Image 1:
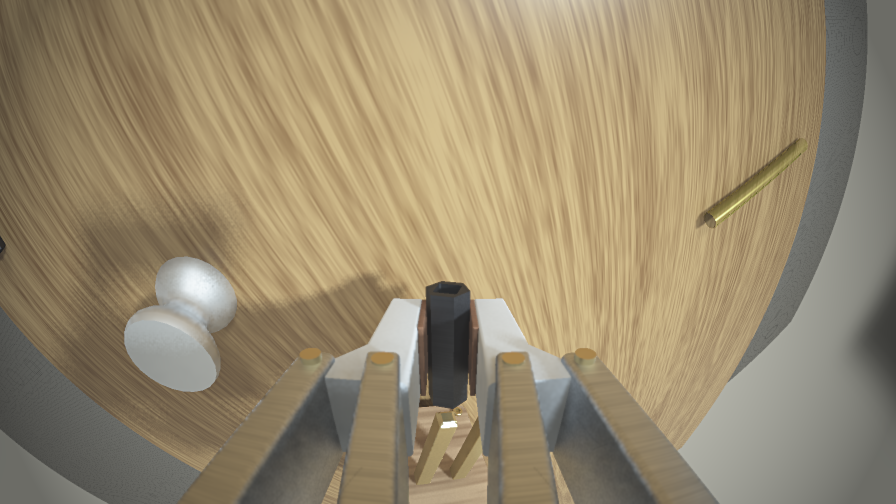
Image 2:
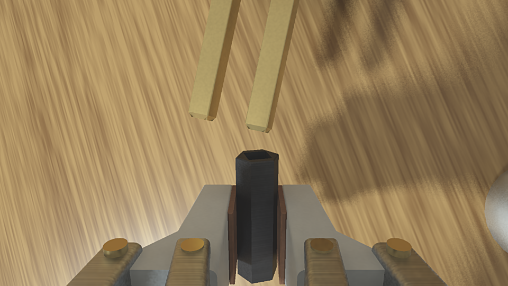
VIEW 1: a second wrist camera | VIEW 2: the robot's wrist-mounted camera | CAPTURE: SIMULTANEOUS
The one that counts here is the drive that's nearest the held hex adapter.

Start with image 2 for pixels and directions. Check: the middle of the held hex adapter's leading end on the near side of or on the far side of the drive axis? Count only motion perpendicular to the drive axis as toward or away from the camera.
far side
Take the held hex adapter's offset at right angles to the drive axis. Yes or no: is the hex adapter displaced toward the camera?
No
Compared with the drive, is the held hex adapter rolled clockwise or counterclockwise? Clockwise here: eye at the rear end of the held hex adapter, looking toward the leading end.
clockwise
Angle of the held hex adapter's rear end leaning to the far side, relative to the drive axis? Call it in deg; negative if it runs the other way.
15
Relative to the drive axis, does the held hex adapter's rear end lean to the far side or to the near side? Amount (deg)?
15° to the far side
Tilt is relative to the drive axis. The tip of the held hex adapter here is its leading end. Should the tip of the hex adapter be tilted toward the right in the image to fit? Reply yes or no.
yes
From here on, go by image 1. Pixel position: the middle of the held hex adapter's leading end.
(447, 397)
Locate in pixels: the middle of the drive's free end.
(447, 417)
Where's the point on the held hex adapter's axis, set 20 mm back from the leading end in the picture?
(447, 345)
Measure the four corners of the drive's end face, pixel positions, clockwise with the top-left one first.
(438, 411), (452, 410), (457, 422), (441, 424)
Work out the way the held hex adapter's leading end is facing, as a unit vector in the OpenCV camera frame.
[0.00, 0.96, 0.27]
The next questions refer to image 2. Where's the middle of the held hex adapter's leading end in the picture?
(257, 155)
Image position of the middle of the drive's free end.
(257, 130)
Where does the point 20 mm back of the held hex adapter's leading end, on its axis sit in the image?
(257, 218)
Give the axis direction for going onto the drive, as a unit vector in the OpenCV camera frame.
[0.21, -0.98, -0.02]
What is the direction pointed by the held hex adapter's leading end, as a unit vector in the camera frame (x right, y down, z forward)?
[0.00, -0.96, -0.27]
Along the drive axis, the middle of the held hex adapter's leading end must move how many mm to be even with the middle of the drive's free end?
6.7 mm
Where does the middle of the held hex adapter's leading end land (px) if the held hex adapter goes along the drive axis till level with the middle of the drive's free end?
(262, 132)
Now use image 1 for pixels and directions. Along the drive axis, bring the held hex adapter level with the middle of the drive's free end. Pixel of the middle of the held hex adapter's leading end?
(443, 408)
